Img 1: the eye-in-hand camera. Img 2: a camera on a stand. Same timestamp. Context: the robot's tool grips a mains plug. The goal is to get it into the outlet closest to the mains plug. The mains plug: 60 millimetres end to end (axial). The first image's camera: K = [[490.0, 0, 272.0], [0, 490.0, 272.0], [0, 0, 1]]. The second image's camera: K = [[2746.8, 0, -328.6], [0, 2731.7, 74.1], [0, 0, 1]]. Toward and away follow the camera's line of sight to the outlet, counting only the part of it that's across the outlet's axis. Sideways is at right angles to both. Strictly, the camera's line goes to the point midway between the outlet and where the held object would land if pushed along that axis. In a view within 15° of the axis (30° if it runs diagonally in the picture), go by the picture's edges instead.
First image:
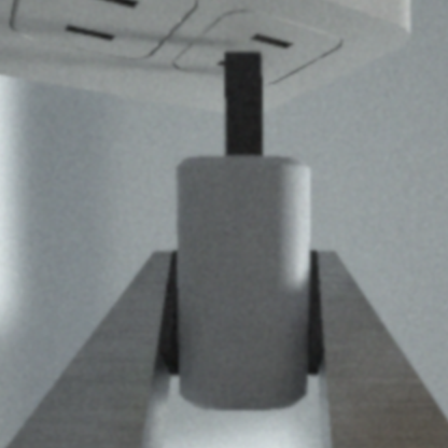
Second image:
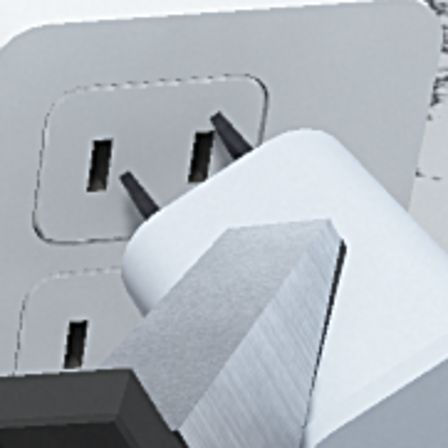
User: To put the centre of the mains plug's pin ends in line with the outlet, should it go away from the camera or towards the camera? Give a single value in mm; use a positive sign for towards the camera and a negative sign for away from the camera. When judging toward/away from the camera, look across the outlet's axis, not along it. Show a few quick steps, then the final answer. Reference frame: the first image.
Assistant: The first image: tip at (245, 64), outlet at (253, 54)
The second image: tip at (178, 160), outlet at (150, 161)
Let g be the gap along the axis, d the offset away from the first image's camera, and s the offset to the right in the first image
s ≈ -1.4 mm
In the first image it looks 1.6 mm out along the axis: 0.93 g + 0.37 d = 1.6
In the second image it looks 2.7 mm across the axis (right is positive): 1.0 d + 0.09 s = 2.7
Solving: g = 0.6 mm, d = 2.8 mm
Answer: +2.8

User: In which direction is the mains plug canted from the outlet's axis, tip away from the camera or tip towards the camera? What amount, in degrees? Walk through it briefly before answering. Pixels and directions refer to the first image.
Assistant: If it were straight, the mains plug would be seen about 69° from end-on
It's seen about 73° from end-on
Its back end leans 73 - 69 = 4° away from the camera, so its tip points towards the camera
Answer: 4° towards

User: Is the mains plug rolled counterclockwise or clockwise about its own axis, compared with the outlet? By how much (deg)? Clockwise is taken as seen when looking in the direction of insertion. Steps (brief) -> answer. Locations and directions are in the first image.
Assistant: Across its tip, its midline runs from (227, 64) to (262, 64)
Matched to the outlet, that would run from (229, 61) to (260, 67)
So it's rolled about 32° counterclockwise
Answer: 32° counterclockwise

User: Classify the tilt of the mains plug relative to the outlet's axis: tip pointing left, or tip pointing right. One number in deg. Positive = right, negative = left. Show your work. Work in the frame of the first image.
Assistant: Tip at (245, 64)
50 mm back along its center line: (245, 333)
If it were straight, that would be at (246, 336)
The difference has a component of 0.2 px left
At about 5.28 px/mm, that's 0.2 / 5.28 = 0.0 mm
Its back end leans asin(0.0 / 50) = 0° that way
Answer: 0

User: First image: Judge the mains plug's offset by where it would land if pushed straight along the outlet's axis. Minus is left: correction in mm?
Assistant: 1.4 mm

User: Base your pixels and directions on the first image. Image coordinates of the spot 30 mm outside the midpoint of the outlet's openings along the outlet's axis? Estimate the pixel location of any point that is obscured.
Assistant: (253, 225)

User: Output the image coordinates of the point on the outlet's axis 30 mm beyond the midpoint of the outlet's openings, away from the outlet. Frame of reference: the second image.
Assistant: (247, 304)

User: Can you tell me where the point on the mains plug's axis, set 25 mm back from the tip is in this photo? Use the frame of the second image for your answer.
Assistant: (271, 271)

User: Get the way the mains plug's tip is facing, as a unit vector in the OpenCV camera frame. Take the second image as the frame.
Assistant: [-0.26, -0.47, 0.85]

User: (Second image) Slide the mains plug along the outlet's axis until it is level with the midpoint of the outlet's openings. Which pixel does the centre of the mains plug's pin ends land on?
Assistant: (176, 158)

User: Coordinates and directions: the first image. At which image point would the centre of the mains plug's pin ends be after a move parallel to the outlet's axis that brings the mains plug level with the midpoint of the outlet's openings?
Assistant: (245, 60)
